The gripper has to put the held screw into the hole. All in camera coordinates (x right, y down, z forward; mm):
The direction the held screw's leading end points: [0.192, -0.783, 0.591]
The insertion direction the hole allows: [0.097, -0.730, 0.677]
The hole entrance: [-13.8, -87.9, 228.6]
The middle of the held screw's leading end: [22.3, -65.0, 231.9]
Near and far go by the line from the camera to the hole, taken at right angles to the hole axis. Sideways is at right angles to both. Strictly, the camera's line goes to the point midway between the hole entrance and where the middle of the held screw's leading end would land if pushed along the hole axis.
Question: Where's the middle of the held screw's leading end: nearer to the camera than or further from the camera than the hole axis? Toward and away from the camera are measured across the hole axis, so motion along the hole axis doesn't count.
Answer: Further
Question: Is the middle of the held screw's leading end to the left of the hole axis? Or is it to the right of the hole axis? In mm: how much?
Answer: 40 mm right
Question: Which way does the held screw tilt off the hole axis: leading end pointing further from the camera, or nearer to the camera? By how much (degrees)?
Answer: 6° nearer
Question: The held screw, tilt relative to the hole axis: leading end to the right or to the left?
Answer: Right
